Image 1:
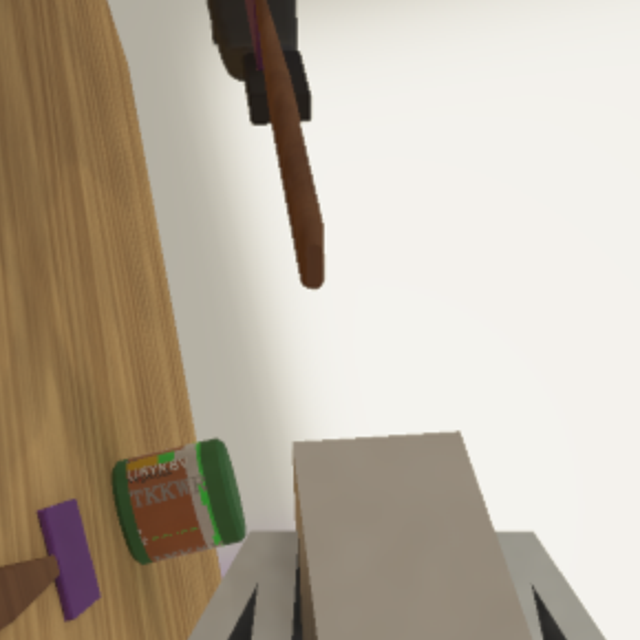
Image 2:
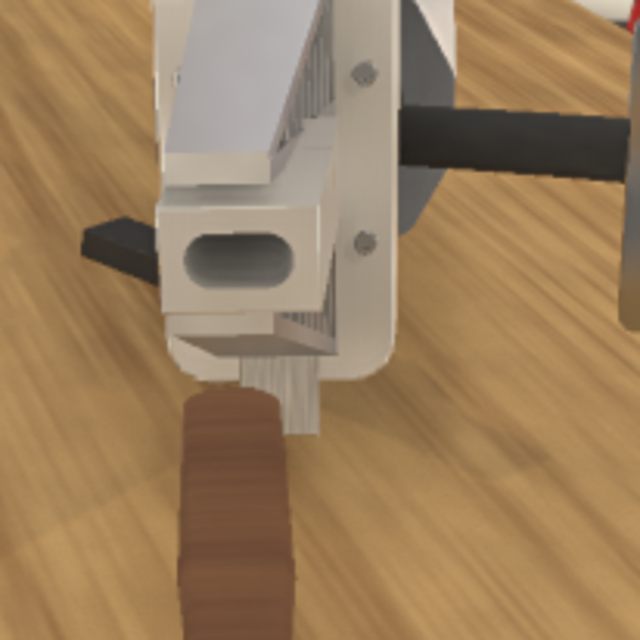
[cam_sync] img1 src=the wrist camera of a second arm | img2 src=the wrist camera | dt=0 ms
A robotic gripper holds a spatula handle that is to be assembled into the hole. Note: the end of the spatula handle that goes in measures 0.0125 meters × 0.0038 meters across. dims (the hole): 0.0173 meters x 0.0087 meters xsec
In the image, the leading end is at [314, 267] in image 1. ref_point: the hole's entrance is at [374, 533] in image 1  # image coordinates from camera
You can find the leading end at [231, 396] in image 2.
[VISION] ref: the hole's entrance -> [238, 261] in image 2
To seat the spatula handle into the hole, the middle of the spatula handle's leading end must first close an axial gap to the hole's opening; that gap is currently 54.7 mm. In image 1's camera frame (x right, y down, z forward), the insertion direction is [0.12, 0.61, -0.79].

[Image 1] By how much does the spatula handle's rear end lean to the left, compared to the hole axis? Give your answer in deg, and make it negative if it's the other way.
0
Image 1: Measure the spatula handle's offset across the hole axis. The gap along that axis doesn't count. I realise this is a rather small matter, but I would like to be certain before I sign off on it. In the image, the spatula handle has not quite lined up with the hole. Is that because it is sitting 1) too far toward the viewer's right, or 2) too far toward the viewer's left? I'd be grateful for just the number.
2
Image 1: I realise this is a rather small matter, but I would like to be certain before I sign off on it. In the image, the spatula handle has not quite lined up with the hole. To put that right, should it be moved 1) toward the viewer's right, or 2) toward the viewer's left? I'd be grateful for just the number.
1
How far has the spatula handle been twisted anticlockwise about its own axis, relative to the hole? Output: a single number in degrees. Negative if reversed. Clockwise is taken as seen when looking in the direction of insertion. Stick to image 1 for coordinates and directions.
-1
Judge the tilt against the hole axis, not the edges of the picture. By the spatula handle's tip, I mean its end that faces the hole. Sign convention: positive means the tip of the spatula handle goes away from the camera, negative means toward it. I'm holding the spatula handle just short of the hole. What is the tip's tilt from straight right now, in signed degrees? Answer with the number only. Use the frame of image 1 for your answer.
7
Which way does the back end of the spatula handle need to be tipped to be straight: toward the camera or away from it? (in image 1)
The back end needs to be tipped away from the camera.
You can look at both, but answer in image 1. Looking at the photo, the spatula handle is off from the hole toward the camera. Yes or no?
Yes
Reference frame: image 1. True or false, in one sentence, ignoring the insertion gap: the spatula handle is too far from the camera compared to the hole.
False, it is not too far from the camera.
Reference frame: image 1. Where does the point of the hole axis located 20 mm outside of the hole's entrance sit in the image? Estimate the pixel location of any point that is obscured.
[352, 429]
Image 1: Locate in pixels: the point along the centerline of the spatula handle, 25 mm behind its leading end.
[296, 181]
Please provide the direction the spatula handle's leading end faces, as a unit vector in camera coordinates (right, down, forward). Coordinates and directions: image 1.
[0.14, 0.69, -0.71]
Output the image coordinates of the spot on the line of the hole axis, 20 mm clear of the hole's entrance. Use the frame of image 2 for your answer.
[224, 301]
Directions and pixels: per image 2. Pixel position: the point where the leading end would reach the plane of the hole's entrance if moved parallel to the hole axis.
[268, 269]
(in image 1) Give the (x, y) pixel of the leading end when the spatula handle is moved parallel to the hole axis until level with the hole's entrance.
[362, 500]
